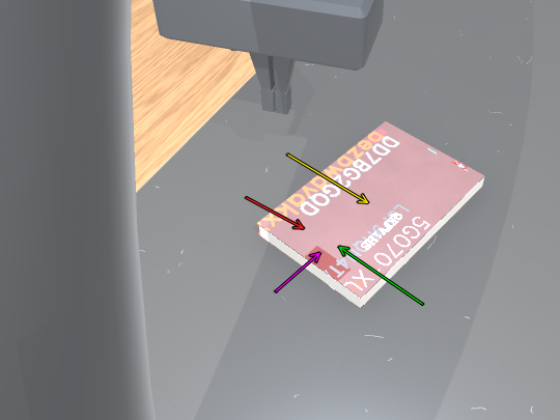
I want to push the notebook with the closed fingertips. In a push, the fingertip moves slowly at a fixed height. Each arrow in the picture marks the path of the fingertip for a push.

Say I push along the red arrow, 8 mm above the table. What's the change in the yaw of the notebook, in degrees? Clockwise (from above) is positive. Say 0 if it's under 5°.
-17
